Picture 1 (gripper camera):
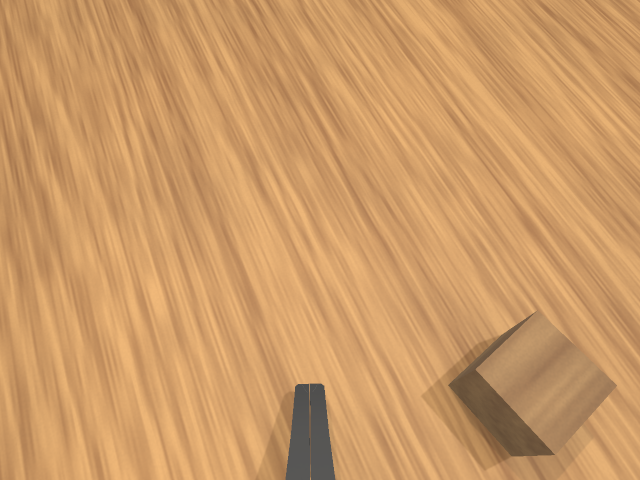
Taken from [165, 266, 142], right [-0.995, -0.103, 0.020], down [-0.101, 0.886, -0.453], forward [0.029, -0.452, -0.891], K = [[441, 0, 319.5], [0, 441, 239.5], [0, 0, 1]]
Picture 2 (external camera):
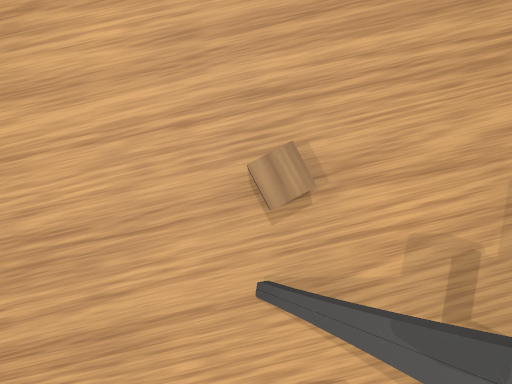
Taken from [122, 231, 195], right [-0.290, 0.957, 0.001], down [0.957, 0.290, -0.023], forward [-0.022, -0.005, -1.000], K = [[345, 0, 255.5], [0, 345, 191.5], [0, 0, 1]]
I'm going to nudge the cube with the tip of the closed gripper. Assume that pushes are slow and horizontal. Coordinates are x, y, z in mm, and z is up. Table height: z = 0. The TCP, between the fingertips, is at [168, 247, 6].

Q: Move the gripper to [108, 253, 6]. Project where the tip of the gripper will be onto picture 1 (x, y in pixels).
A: [516, 437]

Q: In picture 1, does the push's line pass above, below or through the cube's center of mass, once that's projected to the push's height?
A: Below it

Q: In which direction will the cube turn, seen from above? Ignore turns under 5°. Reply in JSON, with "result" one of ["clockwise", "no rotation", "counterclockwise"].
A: {"result": "counterclockwise"}
